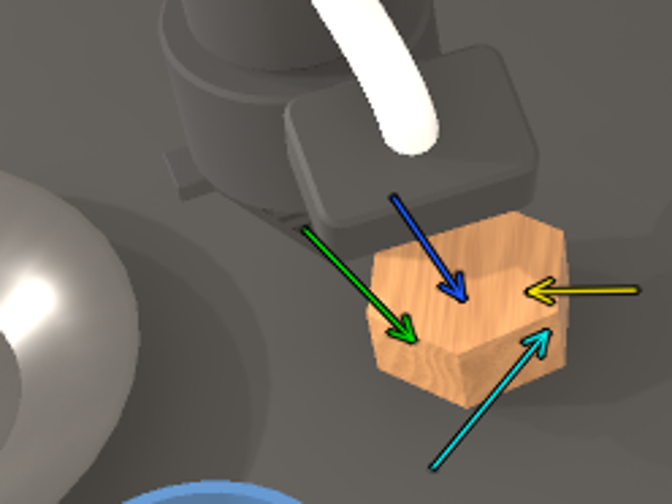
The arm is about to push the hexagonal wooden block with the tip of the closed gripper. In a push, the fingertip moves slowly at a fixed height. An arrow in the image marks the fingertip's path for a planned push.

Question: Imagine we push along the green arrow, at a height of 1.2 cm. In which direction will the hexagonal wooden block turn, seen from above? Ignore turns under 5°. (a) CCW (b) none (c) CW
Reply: a
